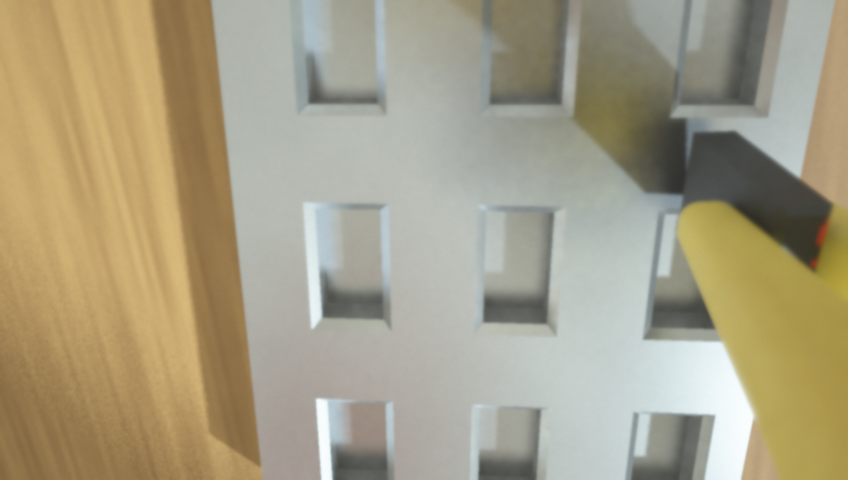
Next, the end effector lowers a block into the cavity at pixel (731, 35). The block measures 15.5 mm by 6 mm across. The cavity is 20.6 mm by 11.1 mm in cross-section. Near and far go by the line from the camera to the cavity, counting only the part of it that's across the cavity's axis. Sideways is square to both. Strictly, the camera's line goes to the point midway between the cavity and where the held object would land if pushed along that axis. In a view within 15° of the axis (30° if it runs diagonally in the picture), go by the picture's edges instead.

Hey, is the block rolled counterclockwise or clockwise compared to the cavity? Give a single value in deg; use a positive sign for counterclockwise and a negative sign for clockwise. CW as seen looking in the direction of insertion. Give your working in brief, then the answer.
Across its leading end, its midline runs from (695, 219) to (710, 135)
Matched to the cavity, that would run from (694, 219) to (711, 135)
So it's rolled about 1° counterclockwise
Answer: 1

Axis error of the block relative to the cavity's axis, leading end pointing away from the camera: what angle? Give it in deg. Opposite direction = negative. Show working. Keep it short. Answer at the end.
Leading end at (703, 178)
10 mm back along its center line: (731, 206)
If it were straight, that would be at (727, 198)
The difference has a component of 8.5 px farther from the camera
At about 7.09 px/mm, that's 8.5 / 7.09 = 1.2 mm
Its rear end leans asin(1.2 / 10) = 7° that way, so its leading end points closer to the camera
Answer: -7

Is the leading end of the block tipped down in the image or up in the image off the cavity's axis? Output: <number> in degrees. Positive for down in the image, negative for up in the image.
-4

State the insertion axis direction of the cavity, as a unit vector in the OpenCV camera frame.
[0.08, -0.34, 0.94]

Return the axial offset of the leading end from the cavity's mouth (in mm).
3.6

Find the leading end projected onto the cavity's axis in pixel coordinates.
(740, 37)

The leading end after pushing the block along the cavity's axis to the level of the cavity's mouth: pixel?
(695, 172)

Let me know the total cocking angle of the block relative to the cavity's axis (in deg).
8
